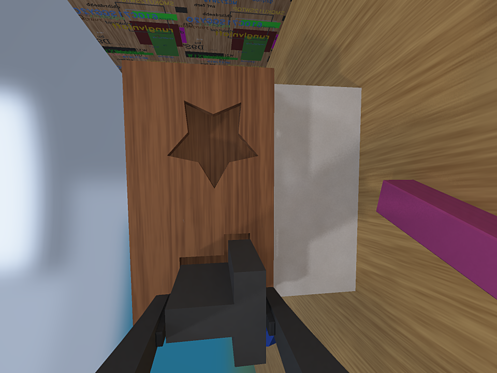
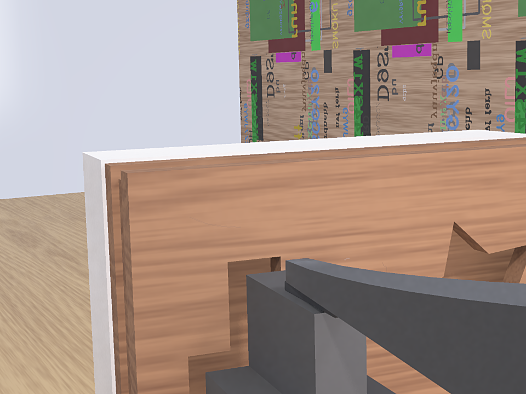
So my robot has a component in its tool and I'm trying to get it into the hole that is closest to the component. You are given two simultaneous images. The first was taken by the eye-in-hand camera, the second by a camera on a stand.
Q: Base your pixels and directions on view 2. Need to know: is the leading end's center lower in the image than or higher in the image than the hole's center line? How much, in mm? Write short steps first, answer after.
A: Leading end at (270, 339), hole at (256, 329)
Gap along the axis ≈ 8.4 mm
Pushed straight in, it lands at (258, 330)
Its miss has a component of 1.4 px down in the image
Scale that way ≈ 3.77 px/mm
Offset = 1.4 / 3.77 = 0.4 mm
Answer: 0.4 mm lower
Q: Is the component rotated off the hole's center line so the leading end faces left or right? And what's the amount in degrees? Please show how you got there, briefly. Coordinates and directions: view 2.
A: Leading end at (270, 339)
30 mm back along its center line: (321, 376)
If it were straight, that would be at (321, 376)
The difference has a component of 0.0 px right
At about 4.2 px/mm, that's 0.0 / 4.2 = 0.0 mm
Its back end leans asin(0.0 / 30) = 0° that way
Answer: 0°
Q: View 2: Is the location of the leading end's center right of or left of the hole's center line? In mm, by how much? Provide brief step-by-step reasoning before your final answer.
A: Leading end at (270, 339), hole at (256, 329)
Gap along the axis ≈ 8.4 mm
Pushed straight in, it lands at (258, 330)
Its miss has a component of 1.7 px right
Scale that way ≈ 3.64 px/mm
Offset = 1.7 / 3.64 = 0.5 mm
Answer: 0.5 mm right
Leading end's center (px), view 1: (216, 274)
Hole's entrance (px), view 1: (215, 268)
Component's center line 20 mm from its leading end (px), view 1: (216, 294)
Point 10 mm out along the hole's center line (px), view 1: (215, 276)
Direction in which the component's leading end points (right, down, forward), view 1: [-0.14, -0.08, 0.99]
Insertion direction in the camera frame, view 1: [-0.14, -0.08, 0.99]
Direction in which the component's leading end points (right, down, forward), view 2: [-0.37, -0.11, 0.92]
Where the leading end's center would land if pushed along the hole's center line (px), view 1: (216, 267)
